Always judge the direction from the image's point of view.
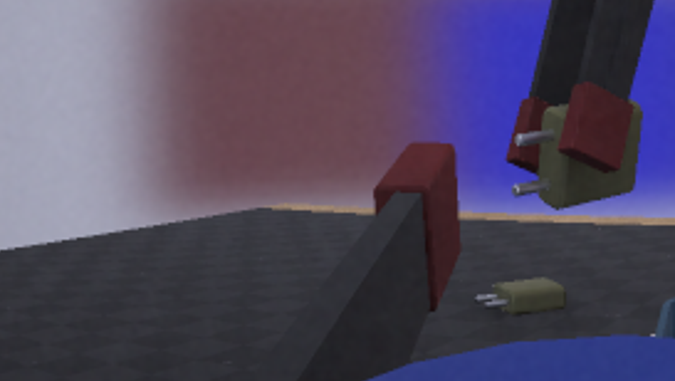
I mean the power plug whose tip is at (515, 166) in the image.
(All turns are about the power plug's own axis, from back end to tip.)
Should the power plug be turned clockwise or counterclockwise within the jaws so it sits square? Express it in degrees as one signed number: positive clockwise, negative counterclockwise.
-25
